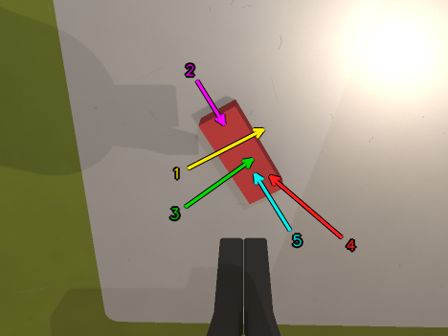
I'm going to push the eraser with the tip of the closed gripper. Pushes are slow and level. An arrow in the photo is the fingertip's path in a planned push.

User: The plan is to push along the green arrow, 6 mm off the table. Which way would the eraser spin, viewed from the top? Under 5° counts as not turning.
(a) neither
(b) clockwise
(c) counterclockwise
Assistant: c
